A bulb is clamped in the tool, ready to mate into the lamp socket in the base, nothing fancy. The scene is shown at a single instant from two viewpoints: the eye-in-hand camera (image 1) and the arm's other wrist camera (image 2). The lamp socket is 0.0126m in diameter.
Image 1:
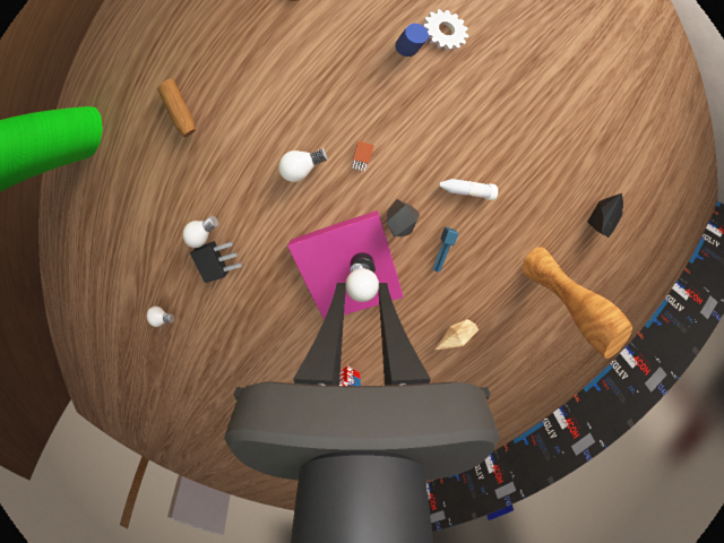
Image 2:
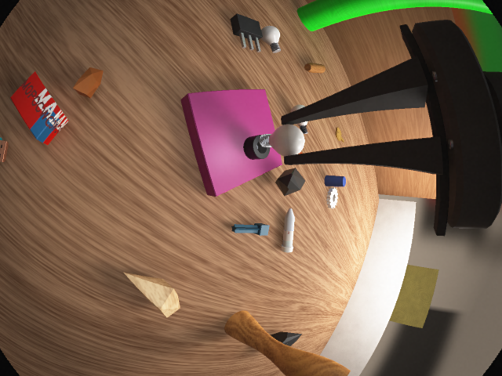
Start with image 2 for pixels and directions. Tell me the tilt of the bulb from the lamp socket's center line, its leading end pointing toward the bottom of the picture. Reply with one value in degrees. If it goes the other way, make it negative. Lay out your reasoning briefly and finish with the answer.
Leading end at (263, 140)
30 mm back along its center line: (290, 140)
If it were straight, that would be at (290, 136)
The difference has a component of 4.0 px toward the bottom of the picture
At about 1.25 px/mm, that's 4.0 / 1.25 = 3.2 mm
Its rear end leans asin(3.2 / 30) = 6° that way, so its leading end points toward the top of the picture
=> -6

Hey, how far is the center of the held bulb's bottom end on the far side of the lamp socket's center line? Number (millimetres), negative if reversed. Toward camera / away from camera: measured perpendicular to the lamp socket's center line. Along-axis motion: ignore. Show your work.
Image 2: leading end at (263, 140), lamp socket at (262, 146)
Image 1: leading end at (356, 269), lamp socket at (363, 270)
Let g be the gap along the axis, d the offset away from image 2's camera, and s the offset downward in image 2
s ≈ -5.3 mm
In image 2 it looks 2.1 mm out along the axis: 0.72 g + 0.69 d + 0.02 s = 2.1
In image 1 it looks -1.4 mm out along the axis: 0.48 g - 0.88 d - 0.07 s = -1.4
Solving: g = 0.7 mm, d = 2.4 mm
=> 2.4

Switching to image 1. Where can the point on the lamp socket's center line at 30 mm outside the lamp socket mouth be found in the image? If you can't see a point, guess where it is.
(365, 288)

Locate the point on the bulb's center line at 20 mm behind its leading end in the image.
(360, 280)

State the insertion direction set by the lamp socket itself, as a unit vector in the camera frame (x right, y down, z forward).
[-0.06, -0.48, 0.88]

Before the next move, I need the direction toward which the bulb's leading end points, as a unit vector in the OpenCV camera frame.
[-0.17, -0.47, 0.87]

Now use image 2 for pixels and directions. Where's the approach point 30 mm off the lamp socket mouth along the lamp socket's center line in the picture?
(289, 143)

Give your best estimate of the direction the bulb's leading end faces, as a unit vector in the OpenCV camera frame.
[-0.67, -0.17, 0.72]

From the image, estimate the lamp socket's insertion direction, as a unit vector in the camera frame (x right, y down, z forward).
[-0.67, -0.06, 0.74]

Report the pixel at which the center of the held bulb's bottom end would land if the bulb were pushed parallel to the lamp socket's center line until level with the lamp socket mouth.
(262, 140)

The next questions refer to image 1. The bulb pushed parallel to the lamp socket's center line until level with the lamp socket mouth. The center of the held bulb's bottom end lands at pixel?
(356, 268)
